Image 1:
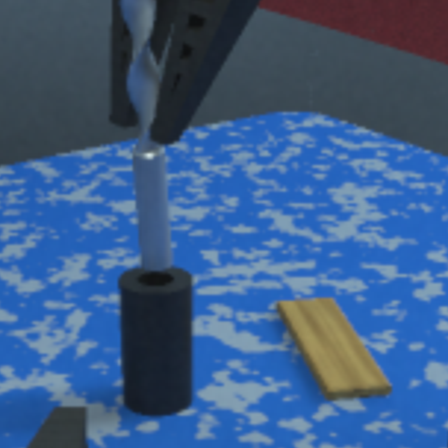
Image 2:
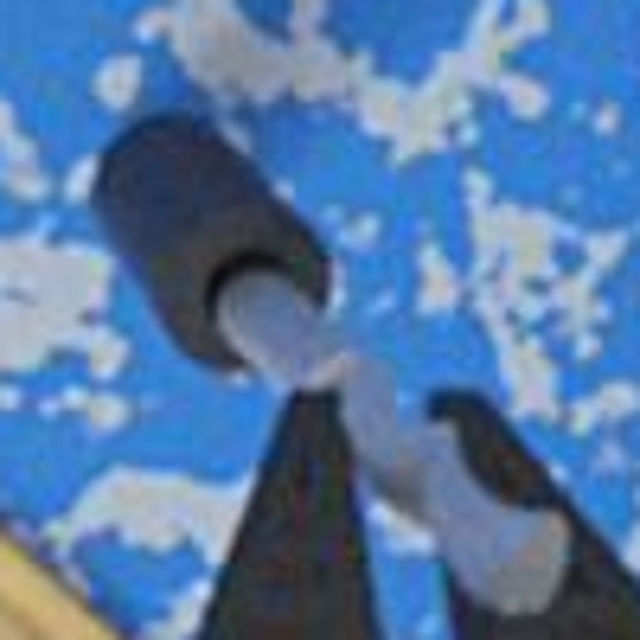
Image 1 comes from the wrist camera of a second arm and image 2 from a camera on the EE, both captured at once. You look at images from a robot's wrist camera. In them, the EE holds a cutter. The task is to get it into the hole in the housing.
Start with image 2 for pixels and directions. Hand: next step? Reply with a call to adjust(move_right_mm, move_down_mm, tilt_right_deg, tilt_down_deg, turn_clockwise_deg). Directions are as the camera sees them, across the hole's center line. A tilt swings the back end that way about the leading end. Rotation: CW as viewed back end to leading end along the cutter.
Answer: adjust(0.1, -0.6, 2, 7, 0)
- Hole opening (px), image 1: (155, 278)
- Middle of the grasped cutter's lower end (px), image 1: (156, 266)
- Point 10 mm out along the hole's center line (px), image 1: (154, 239)
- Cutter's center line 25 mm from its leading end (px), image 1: (149, 169)
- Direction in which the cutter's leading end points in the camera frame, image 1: [0.06, 0.83, 0.55]
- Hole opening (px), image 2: (247, 290)
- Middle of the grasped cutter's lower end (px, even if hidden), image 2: (255, 307)
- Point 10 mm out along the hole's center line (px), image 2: (277, 328)
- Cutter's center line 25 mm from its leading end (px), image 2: (331, 380)
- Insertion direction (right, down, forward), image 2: [-0.25, -0.35, 0.90]
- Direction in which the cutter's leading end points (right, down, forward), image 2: [-0.22, -0.24, 0.95]
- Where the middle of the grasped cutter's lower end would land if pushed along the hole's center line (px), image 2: (246, 296)
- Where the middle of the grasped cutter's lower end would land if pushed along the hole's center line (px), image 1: (157, 278)

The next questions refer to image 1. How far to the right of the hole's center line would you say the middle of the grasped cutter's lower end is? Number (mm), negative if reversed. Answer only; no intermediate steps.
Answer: 0.4
